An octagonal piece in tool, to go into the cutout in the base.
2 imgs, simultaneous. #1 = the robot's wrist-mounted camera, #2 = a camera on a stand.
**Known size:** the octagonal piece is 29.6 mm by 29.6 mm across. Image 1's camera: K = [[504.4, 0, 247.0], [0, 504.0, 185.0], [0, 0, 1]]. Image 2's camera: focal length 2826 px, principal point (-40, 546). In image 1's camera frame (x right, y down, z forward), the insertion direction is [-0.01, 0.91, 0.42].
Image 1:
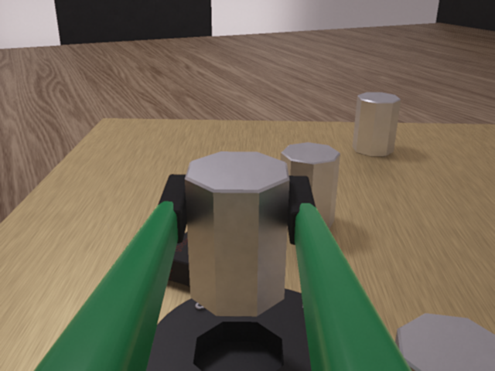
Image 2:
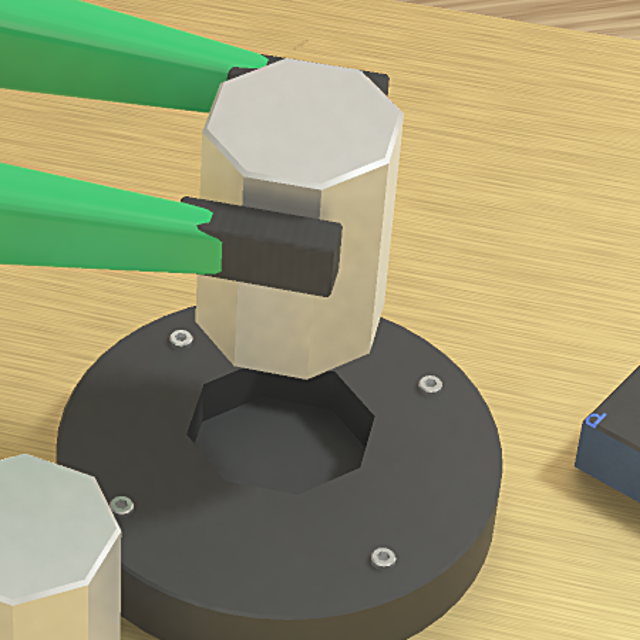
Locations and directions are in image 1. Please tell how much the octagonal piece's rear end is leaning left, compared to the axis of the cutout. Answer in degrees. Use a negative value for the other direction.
0.1

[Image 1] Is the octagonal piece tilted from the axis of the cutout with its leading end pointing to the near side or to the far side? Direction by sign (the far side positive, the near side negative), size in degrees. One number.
0.1
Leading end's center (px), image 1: (237, 288)
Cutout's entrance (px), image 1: (238, 350)
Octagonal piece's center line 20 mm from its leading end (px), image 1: (237, 235)
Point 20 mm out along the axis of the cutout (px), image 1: (238, 304)
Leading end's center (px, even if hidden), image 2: (289, 315)
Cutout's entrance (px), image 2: (280, 425)
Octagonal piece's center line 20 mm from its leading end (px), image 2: (295, 226)
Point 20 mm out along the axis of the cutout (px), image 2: (286, 343)
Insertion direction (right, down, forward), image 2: [0.04, 0.66, 0.75]
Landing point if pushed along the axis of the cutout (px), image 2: (282, 424)
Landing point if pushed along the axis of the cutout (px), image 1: (237, 350)
